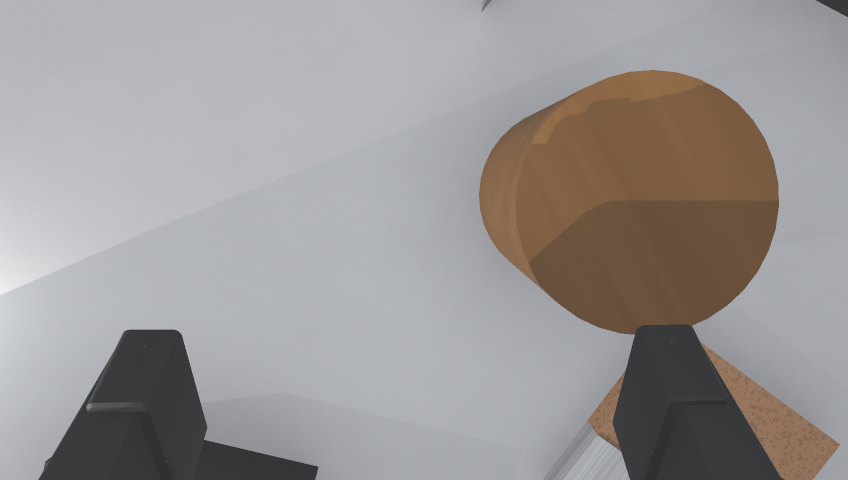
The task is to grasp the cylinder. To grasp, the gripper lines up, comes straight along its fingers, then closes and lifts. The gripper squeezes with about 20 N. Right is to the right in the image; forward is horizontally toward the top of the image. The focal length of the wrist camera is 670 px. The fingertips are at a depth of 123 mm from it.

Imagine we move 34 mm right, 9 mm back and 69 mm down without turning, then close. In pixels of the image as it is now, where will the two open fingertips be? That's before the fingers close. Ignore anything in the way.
[393, 337] and [662, 334]

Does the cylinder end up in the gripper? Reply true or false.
false

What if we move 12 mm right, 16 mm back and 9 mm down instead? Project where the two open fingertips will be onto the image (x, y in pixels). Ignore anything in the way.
[273, 445] and [665, 440]

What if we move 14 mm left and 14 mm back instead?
[122, 457] and [546, 452]

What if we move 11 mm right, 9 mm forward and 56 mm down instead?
[304, 282] and [598, 280]
